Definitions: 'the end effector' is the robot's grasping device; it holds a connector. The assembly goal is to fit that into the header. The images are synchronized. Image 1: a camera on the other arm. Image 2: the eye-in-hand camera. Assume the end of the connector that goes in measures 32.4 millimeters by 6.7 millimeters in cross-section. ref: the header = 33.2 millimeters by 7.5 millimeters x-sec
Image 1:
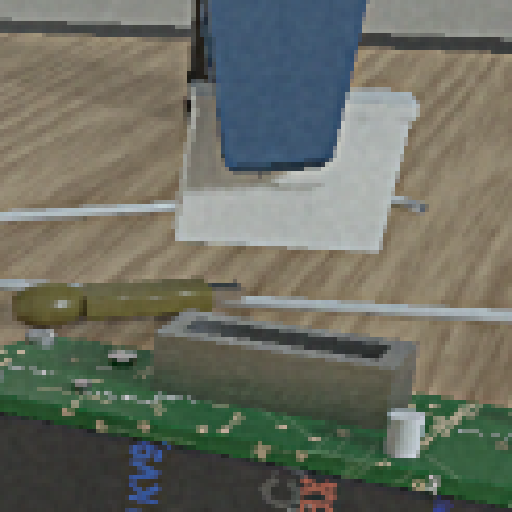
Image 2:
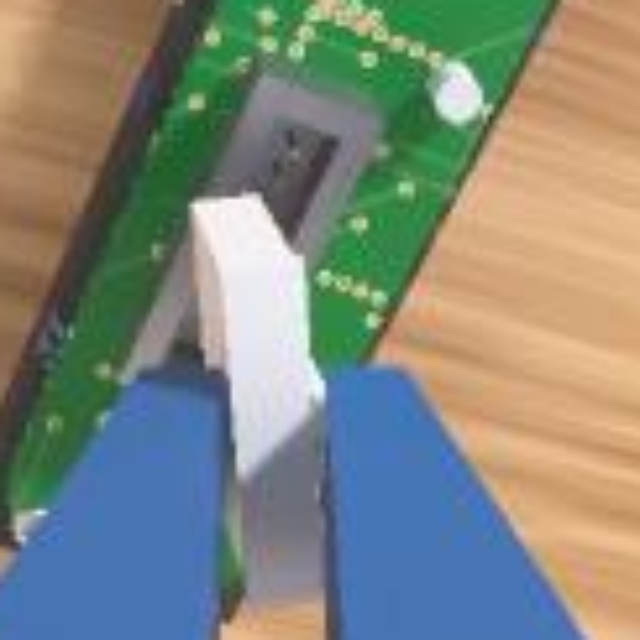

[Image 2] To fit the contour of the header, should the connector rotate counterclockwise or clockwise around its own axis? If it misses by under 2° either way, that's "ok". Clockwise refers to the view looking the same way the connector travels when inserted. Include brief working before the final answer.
Across its leading end, its midline runs from (203, 351) to (268, 343)
Matched to the header, that would run from (206, 337) to (265, 357)
So it's rolled about 28° counterclockwise
=> clockwise

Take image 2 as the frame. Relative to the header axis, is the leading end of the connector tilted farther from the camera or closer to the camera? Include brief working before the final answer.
Leading end at (235, 347)
20 mm back along its center line: (268, 429)
If it were straight, that would be at (242, 443)
The difference has a component of 11.4 px closer to the camera
At about 9.49 px/mm, that's 11.4 / 9.49 = 1.2 mm
Its tail end leans asin(1.2 / 20) = 3° that way, so its leading end points farther from the camera
=> farther

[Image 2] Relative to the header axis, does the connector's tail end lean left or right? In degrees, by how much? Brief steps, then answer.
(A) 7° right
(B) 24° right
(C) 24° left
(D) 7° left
Leading end at (235, 347)
20 mm back along its center line: (268, 429)
If it were straight, that would be at (242, 443)
The difference has a component of 27.2 px right
At about 11.0 px/mm, that's 27.2 / 11.0 = 2.5 mm
Its tail end leans asin(2.5 / 20) = 7° that way, so its leading end points left
=> A

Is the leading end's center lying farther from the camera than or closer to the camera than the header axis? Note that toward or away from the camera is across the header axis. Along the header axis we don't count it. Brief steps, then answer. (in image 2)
Image 2: leading end at (235, 347), header at (247, 257)
Image 1: leading end at (274, 239), header at (285, 338)
Let g be the gap along the axis, d the offset away from image 2's camera, and s the offset to the right in image 2
s ≈ -2.0 mm
In image 2 it looks 9.1 mm out along the axis: 0.39 g + 0.92 d + 0.01 s = 9.1
In image 1 it looks 15.5 mm out along the axis: 0.95 g - 0.06 d - 0.3 s = 15.5
Solving: g = 15.9 mm, d = 3.2 mm
=> farther

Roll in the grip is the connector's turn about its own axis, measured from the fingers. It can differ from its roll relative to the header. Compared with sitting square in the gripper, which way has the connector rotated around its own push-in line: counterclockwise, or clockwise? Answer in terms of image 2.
It has rotated counterclockwise, by 4 degrees.
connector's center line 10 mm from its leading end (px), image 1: (286, 179)
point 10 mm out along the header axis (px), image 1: (292, 278)
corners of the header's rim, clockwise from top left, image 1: (182, 330), (198, 318), (391, 346), (378, 359)
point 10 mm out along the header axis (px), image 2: (251, 294)
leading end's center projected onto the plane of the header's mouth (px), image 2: (231, 284)
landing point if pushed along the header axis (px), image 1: (263, 334)
